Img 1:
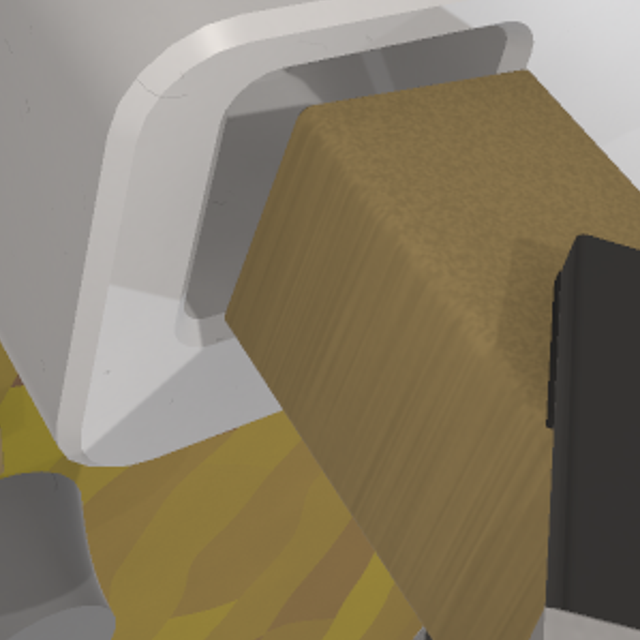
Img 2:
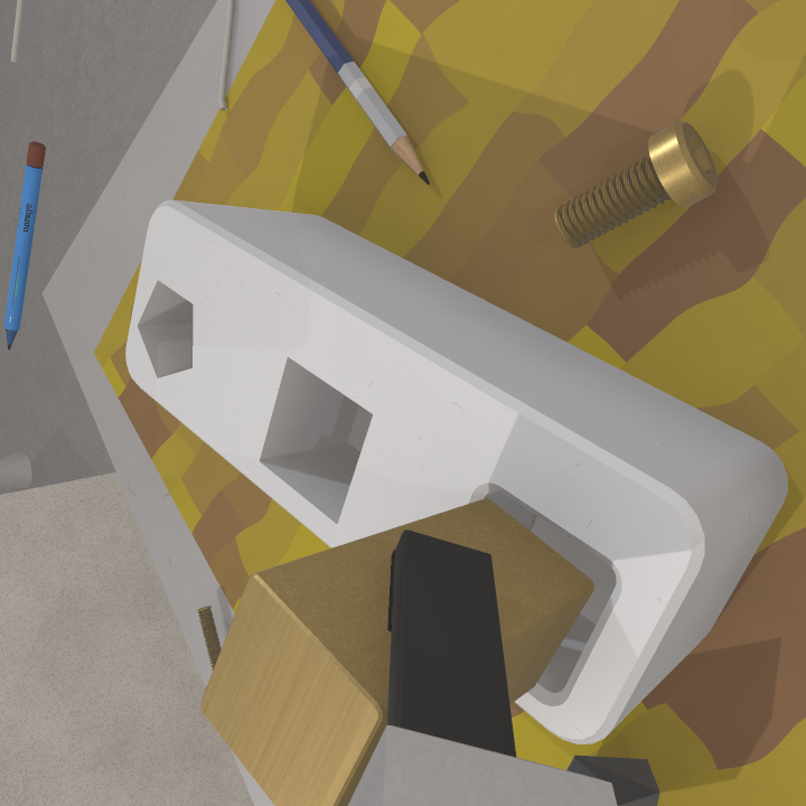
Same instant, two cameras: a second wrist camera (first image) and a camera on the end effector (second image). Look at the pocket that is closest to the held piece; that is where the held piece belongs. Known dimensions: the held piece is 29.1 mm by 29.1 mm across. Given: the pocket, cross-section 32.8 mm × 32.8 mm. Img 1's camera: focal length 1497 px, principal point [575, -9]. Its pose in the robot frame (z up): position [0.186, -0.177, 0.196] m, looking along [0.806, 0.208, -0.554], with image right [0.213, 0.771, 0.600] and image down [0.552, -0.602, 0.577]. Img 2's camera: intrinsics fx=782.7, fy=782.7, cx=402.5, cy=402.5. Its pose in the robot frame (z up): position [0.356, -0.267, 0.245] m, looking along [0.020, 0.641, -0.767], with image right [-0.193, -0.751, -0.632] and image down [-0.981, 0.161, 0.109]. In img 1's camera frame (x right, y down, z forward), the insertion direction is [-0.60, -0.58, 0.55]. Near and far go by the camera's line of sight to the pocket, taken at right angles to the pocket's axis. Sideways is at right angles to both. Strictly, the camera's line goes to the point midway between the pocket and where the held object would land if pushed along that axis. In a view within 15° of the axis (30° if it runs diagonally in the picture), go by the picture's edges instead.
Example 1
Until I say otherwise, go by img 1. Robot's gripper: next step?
Roll the held piece 4° counterclockwise, as seen from its back end. Then push it straight in.
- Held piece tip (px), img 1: [378, 191]
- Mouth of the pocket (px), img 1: [359, 184]
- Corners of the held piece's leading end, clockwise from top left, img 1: [301, 107], [528, 68], [441, 259], [223, 318]
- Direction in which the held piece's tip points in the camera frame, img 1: [-0.59, -0.60, 0.54]
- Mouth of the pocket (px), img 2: [518, 593]
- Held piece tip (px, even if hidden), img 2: [509, 591]
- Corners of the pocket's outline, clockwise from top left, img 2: [484, 486], [617, 575], [553, 703], [435, 607]
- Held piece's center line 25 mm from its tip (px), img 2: [438, 628]
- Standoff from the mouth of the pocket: 1.7 mm
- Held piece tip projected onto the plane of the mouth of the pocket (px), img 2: [513, 589]
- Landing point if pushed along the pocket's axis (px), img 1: [370, 180]

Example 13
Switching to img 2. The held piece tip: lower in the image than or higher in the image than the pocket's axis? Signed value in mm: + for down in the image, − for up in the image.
-1.2

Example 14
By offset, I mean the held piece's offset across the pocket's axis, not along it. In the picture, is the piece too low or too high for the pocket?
It's too high in the picture.
